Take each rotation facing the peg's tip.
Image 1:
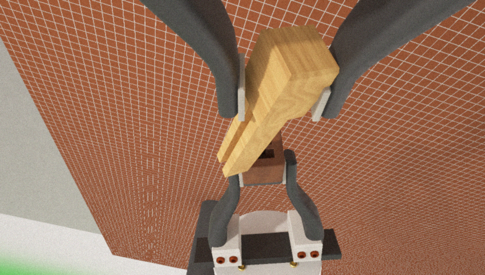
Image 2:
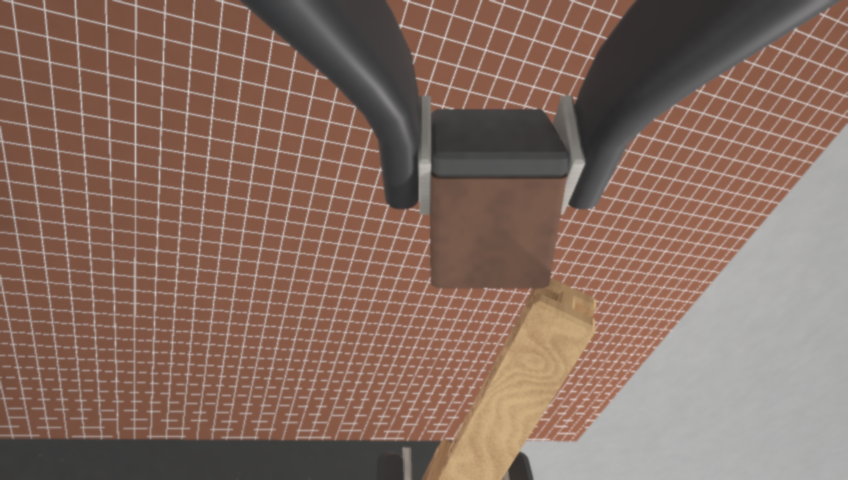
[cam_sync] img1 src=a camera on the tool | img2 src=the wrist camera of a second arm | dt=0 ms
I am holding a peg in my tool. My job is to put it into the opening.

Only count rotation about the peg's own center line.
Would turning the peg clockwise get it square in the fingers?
no
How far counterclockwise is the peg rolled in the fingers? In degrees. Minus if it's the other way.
-22
